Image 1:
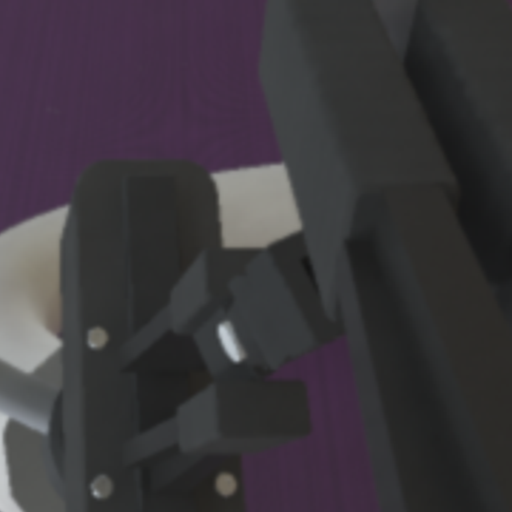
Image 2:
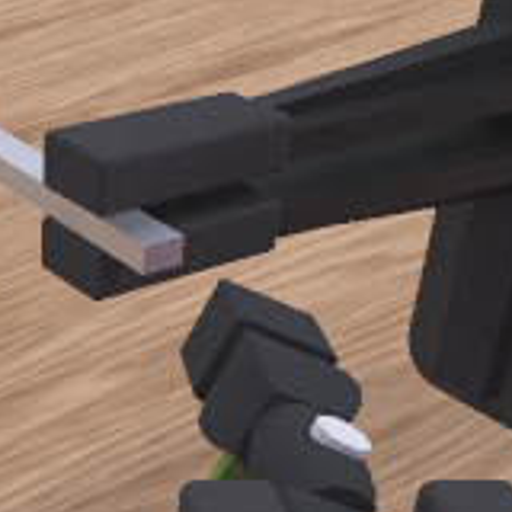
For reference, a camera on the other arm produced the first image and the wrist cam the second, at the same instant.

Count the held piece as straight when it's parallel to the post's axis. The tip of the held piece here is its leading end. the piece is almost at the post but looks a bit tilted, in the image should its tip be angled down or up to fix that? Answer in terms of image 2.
its tip should be angled down.
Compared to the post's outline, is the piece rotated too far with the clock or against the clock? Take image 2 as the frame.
with
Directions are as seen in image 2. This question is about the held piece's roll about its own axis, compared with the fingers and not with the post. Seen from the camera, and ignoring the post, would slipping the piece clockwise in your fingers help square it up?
No
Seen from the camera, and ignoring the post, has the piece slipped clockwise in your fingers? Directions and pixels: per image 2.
Yes
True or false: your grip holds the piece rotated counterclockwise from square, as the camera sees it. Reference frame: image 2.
False
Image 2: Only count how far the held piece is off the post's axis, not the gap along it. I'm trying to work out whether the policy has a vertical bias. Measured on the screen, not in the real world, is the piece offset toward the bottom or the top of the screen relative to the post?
Bottom
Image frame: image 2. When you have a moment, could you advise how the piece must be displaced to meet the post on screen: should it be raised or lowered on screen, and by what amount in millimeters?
Raised, 2.9 mm
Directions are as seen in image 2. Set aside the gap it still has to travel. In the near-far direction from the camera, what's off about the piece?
It's too near the camera.
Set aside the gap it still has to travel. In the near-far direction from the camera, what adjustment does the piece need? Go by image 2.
Move it farther from the camera.
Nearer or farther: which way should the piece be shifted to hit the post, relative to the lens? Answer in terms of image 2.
Farther
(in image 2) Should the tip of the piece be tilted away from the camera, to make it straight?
No
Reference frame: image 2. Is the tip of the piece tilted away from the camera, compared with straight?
Yes
